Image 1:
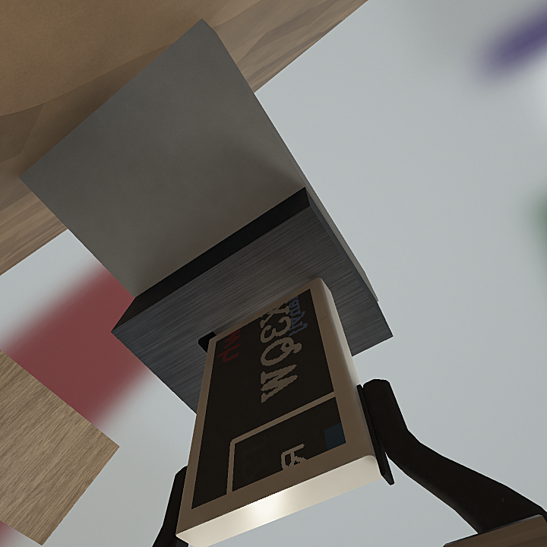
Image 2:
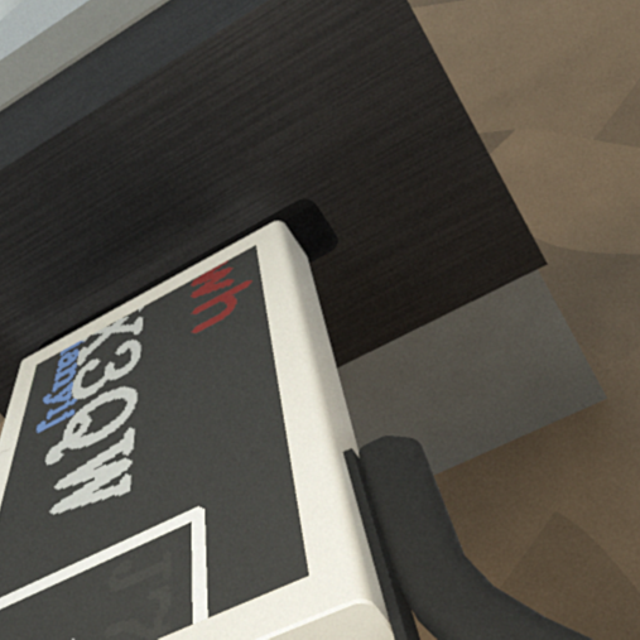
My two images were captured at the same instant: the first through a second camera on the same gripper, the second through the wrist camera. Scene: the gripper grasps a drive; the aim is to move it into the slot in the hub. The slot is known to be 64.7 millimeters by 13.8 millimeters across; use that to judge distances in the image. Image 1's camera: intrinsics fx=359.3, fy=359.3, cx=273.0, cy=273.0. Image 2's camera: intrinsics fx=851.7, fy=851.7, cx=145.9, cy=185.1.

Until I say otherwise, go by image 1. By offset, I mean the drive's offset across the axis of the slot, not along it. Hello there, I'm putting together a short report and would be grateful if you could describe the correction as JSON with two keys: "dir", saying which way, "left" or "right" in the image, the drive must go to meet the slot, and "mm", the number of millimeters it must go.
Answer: {"dir": "left", "mm": 5}
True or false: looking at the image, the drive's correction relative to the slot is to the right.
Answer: False
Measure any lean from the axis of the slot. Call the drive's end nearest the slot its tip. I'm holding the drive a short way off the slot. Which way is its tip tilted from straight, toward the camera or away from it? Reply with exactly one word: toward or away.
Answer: toward
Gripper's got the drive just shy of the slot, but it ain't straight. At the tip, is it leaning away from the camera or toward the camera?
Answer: Toward
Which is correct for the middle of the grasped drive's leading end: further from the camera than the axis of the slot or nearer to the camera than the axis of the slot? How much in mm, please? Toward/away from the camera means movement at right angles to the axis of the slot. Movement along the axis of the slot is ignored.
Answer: nearer, 3 mm
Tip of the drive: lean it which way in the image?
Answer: Right
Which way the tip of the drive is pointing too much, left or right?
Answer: It points too much to the left.
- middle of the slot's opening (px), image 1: (257,320)
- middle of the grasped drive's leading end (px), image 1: (268,317)
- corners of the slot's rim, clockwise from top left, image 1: (195,341), (308,276), (324,298), (213,359)
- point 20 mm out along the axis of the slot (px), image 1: (255,346)
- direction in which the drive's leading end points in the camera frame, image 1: [-0.04, -0.50, 0.86]
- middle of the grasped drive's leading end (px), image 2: (158,313)
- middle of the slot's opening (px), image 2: (183,298)
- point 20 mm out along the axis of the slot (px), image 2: (189,364)
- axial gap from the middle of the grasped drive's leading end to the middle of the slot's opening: 2 mm
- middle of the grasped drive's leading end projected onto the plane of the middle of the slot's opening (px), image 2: (158,308)
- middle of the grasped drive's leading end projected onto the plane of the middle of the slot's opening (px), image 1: (268,315)
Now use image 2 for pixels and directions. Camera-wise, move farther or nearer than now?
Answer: Nearer
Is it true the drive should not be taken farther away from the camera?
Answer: Yes
